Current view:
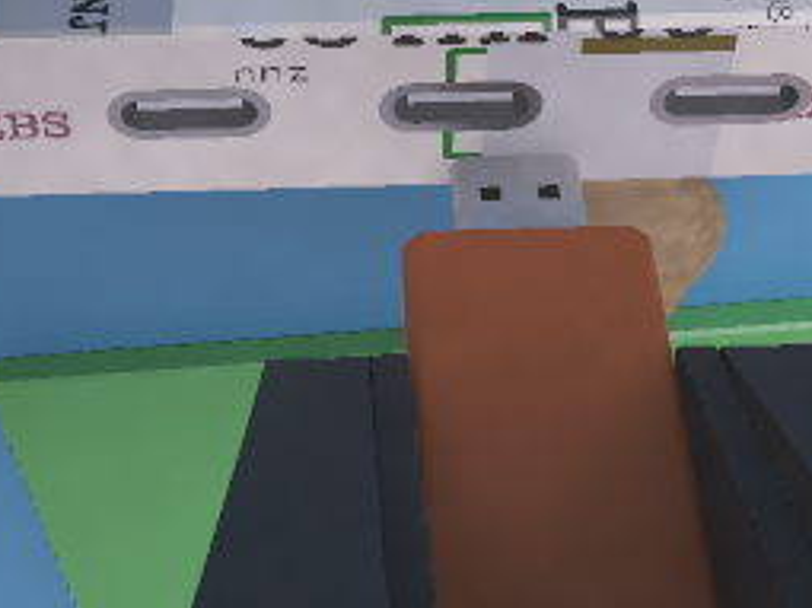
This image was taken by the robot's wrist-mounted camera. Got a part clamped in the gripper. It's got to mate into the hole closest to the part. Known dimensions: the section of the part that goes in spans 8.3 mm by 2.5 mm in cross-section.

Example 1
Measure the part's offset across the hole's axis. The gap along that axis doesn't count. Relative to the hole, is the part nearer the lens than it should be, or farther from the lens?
Farther
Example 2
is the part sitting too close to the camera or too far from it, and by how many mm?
too far from the camera, 5 mm
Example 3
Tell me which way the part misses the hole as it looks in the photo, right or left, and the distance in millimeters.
Right, 3 millimeters
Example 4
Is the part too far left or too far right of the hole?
right
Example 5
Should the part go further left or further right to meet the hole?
left
